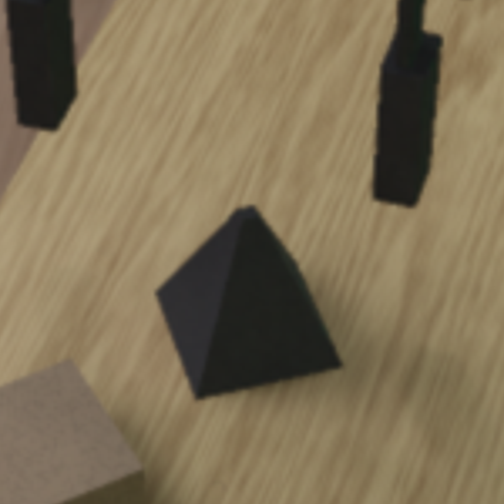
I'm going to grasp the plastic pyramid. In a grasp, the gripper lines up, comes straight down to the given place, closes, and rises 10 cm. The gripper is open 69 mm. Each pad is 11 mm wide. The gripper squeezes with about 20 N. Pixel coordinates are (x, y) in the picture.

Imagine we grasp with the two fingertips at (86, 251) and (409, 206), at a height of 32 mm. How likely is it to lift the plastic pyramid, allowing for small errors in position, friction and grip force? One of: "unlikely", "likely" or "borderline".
borderline
